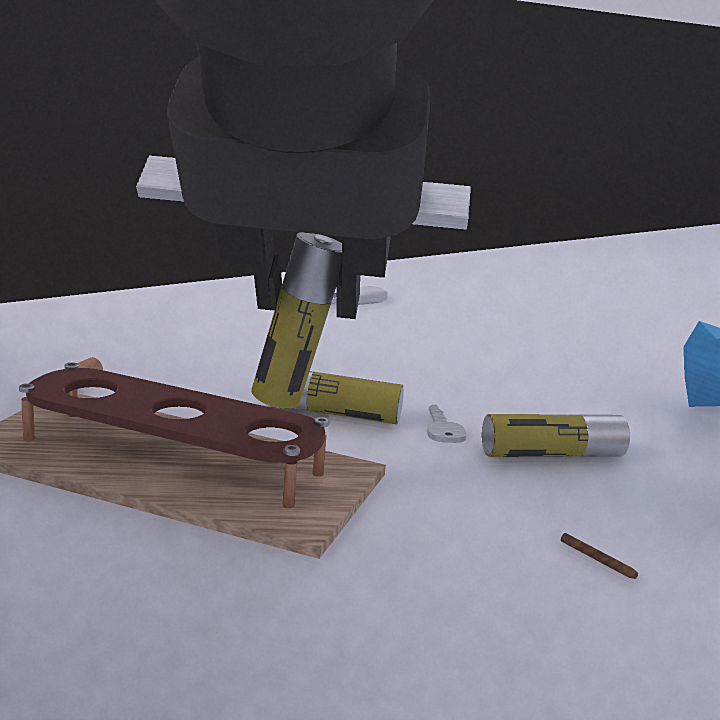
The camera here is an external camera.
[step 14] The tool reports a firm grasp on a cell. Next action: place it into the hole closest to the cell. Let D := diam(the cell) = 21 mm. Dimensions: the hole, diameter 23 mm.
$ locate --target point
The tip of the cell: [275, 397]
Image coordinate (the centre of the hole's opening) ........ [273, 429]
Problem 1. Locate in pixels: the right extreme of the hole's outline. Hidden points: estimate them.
[300, 430]

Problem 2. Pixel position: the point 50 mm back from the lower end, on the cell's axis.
[308, 287]

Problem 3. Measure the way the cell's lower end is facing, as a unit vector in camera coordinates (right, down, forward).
[-0.30, 0.89, 0.35]

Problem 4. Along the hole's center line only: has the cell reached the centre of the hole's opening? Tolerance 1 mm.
no

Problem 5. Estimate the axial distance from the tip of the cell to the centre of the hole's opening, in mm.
14.9 mm

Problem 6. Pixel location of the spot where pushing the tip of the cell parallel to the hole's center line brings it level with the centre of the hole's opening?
[273, 429]

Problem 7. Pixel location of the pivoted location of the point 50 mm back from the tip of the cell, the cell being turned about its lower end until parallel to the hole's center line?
[281, 281]

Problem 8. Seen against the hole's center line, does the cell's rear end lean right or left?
right

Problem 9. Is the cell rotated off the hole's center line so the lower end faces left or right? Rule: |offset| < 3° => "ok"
left

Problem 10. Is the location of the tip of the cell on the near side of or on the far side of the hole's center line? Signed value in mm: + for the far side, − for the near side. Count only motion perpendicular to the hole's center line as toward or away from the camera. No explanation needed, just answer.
-0.1

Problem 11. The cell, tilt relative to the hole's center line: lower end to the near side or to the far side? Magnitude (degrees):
far side, 2°

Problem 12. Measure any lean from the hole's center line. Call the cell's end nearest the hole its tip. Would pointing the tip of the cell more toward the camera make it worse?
No
